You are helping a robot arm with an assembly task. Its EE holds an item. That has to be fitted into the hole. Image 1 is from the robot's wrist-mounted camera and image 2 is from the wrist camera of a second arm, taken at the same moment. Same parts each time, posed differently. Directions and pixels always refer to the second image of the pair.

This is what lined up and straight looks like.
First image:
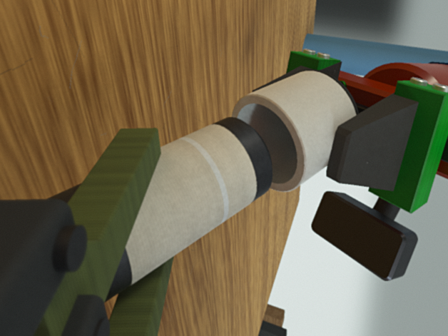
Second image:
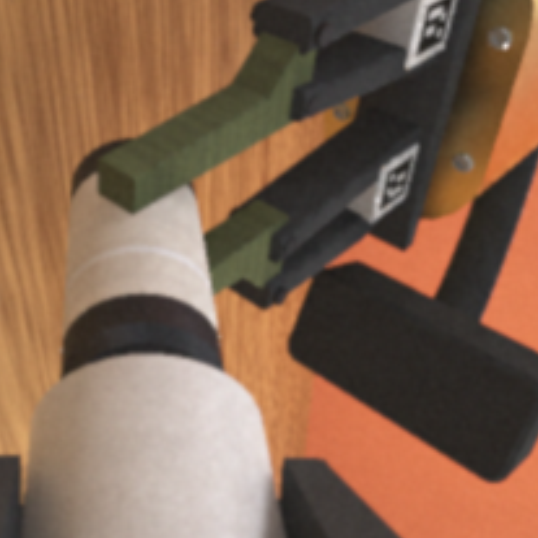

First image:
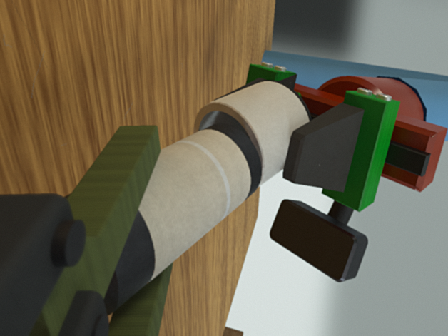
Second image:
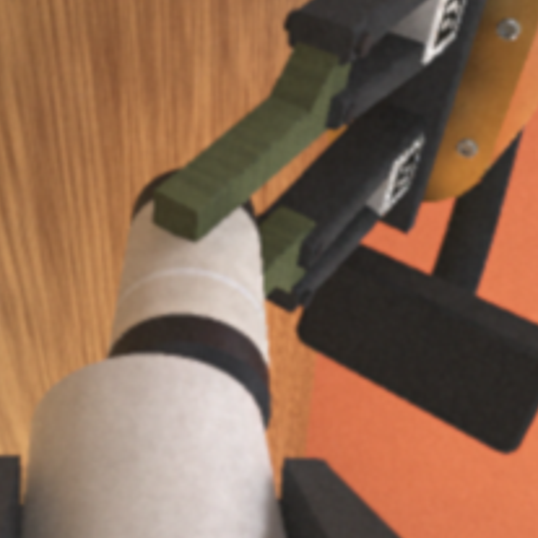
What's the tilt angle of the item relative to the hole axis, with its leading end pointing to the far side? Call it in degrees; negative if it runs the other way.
-5

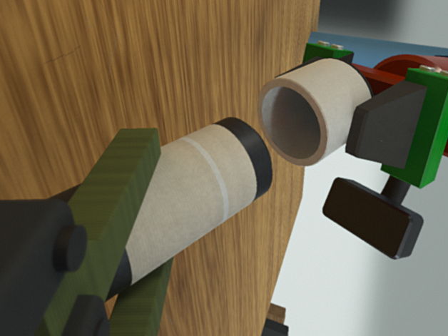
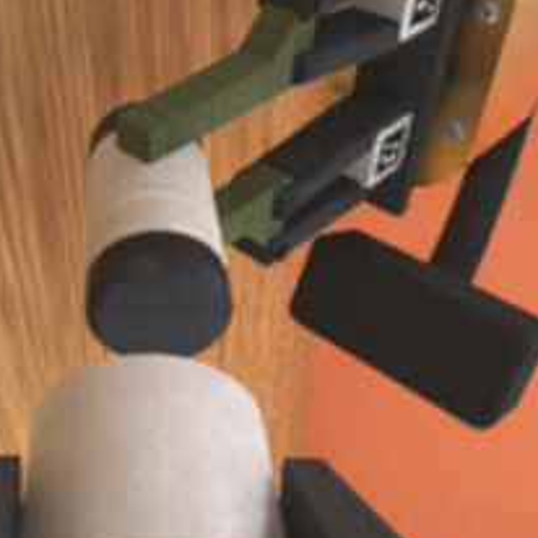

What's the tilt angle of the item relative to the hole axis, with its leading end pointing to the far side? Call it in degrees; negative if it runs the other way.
0

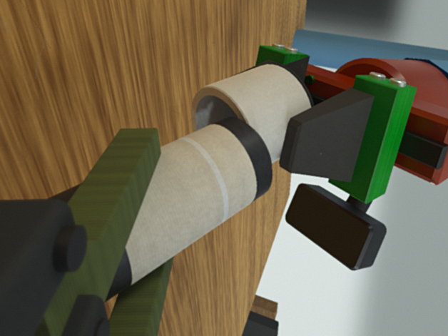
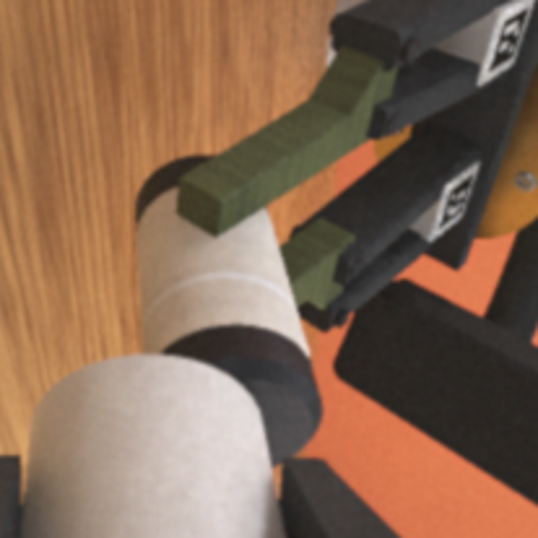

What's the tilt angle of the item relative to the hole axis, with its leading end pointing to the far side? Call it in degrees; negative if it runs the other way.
0
